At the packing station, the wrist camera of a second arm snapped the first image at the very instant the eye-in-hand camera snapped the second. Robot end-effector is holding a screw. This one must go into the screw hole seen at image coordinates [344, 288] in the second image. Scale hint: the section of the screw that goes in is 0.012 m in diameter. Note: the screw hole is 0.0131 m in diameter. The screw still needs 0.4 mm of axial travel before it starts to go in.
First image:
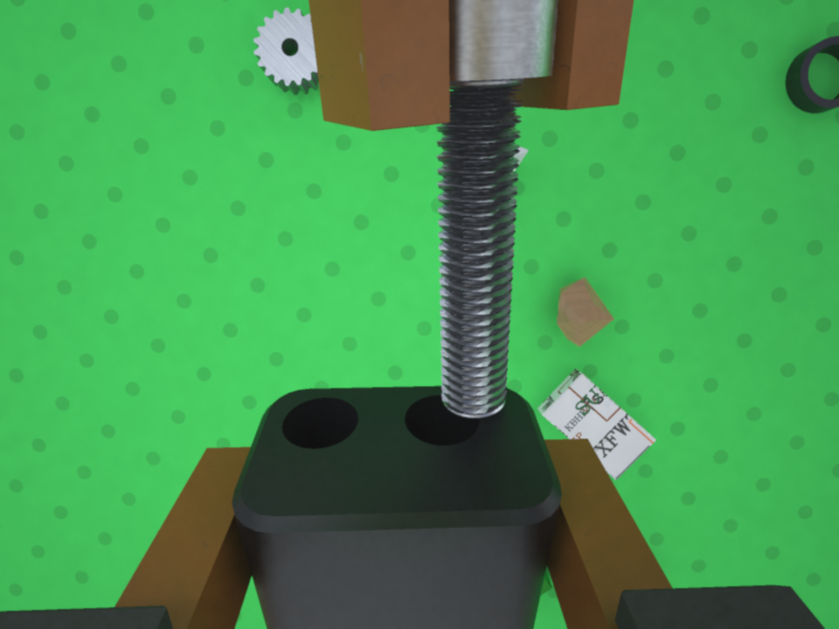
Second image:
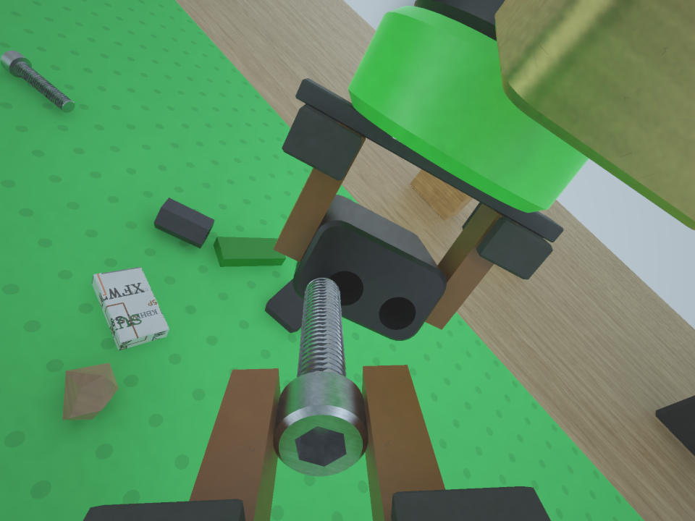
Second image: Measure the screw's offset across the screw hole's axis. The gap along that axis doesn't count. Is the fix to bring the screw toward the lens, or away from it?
Toward the lens, 1.1 mm.
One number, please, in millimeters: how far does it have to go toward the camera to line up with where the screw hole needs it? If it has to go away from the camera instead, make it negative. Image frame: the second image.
+1.1 mm
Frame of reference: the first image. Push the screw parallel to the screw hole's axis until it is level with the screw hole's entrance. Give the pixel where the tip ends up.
(473, 401)
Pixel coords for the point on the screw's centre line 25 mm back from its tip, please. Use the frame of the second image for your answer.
(321, 333)
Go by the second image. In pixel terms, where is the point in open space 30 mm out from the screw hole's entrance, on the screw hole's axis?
(347, 335)
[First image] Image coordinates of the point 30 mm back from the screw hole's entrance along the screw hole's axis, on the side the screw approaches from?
(446, 260)
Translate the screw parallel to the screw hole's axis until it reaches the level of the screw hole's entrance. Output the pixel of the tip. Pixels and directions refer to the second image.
(322, 291)
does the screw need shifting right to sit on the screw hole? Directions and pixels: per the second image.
yes
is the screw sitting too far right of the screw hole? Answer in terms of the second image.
no
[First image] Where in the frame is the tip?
(473, 399)
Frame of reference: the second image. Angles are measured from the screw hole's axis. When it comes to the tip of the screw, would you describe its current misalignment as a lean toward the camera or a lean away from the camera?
Toward
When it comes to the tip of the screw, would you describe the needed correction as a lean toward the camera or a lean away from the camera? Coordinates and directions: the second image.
Away
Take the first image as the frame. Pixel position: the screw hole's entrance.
(441, 418)
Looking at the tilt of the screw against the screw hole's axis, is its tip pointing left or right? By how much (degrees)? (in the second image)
1° left
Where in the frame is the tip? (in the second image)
(322, 292)
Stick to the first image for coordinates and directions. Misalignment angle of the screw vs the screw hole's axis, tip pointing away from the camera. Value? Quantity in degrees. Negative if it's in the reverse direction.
-1
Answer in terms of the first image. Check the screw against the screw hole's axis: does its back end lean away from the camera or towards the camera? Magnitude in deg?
1° away
